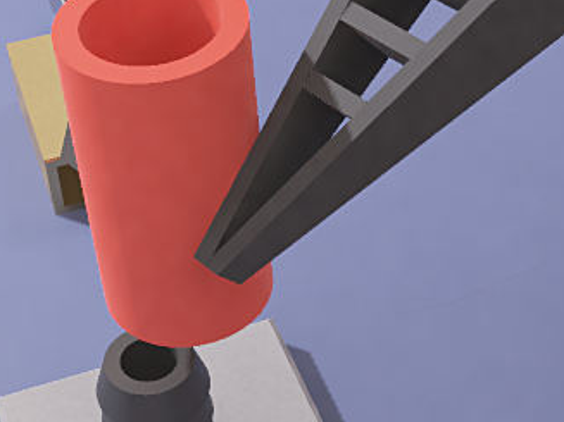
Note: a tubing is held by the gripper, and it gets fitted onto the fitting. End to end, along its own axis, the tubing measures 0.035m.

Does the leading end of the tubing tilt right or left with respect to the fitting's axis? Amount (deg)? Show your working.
Leading end at (189, 286)
30 mm back along its center line: (156, 67)
If it were straight, that would be at (163, 72)
The difference has a component of 5.5 px left
At about 10.44 px/mm, that's 5.5 / 10.44 = 0.5 mm
Its back end leans asin(0.5 / 30) = 1° that way, so its leading end points right
Answer: 1° right
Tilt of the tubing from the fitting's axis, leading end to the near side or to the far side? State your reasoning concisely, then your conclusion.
Leading end at (189, 286)
30 mm back along its center line: (156, 67)
If it were straight, that would be at (163, 72)
The difference has a component of 5.8 px to the far side
At about 6.54 px/mm, that's 5.8 / 6.54 = 0.9 mm
Its back end leans asin(0.9 / 30) = 2° that way, so its leading end points to the near side
Answer: Near side
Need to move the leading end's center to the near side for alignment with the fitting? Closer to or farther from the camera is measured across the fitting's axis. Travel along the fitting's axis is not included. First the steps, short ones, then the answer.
Leading end at (189, 286), fitting at (149, 359)
Gap along the axis ≈ 7.4 mm
Pushed straight on, it lands at (194, 331)
Its miss has a component of 21.3 px to the far side
Scale that way ≈ 6.62 px/mm
Offset = 21.3 / 6.62 = 3.2 mm
Answer: Yes
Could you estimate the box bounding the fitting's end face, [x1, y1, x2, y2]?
[103, 325, 194, 394]
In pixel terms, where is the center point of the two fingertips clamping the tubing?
(147, 218)
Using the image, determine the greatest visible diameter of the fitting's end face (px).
92
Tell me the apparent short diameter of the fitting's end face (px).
69
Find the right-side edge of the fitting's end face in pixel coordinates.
(194, 352)
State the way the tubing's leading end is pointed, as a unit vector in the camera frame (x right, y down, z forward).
[0.08, 0.69, 0.72]
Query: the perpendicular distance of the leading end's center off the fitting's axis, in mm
6.4
